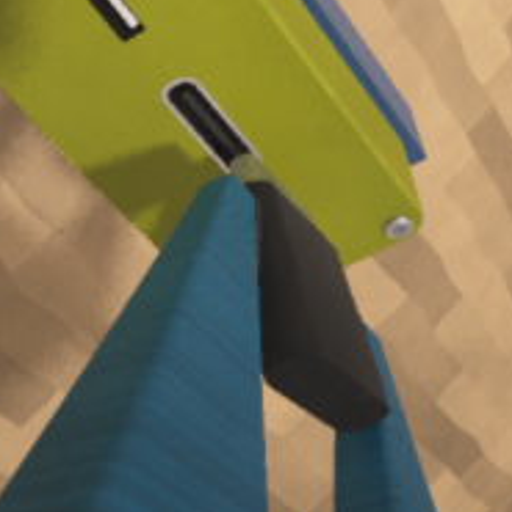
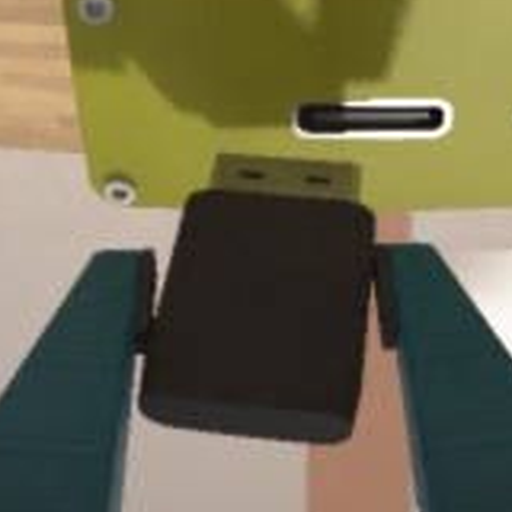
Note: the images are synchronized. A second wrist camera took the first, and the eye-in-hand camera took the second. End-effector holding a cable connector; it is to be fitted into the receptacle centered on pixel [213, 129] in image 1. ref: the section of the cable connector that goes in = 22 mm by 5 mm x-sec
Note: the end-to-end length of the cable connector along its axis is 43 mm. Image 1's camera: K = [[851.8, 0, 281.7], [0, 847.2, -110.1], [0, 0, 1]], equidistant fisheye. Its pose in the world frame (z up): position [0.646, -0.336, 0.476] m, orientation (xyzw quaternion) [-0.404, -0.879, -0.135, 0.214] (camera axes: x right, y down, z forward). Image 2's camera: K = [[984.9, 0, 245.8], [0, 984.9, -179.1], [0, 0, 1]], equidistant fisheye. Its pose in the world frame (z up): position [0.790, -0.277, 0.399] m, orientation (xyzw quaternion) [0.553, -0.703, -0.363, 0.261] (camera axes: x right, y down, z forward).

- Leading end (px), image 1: (271, 191)
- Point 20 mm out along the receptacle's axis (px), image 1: (214, 206)
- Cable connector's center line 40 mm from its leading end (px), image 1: (325, 379)
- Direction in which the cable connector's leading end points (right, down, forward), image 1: [-0.19, -0.40, 0.90]
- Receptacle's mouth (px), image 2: (371, 119)
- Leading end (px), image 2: (288, 167)
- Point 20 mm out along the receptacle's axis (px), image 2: (378, 212)
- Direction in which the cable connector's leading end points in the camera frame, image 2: [0.15, -0.47, 0.87]
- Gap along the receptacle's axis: 7.1 mm
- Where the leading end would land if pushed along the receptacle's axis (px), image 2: (289, 136)
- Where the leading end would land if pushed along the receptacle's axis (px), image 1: (269, 166)
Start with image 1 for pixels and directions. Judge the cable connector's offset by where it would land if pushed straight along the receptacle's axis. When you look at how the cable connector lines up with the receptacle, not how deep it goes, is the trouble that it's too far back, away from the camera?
Yes
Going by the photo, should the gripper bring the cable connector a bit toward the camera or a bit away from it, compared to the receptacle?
A bit toward the camera, 9.0 mm.
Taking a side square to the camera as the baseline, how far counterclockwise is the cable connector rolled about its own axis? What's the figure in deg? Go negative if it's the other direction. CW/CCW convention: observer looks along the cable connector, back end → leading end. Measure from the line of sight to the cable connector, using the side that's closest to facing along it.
21
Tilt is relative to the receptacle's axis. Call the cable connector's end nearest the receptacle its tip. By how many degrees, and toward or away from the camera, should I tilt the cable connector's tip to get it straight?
2 degrees, away from the camera.
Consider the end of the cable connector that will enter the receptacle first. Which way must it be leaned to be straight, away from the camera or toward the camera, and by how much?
Away from the camera, 2°
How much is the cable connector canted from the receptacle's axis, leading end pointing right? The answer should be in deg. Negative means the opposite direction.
-7
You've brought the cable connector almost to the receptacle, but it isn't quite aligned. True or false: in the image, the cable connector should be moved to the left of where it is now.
True
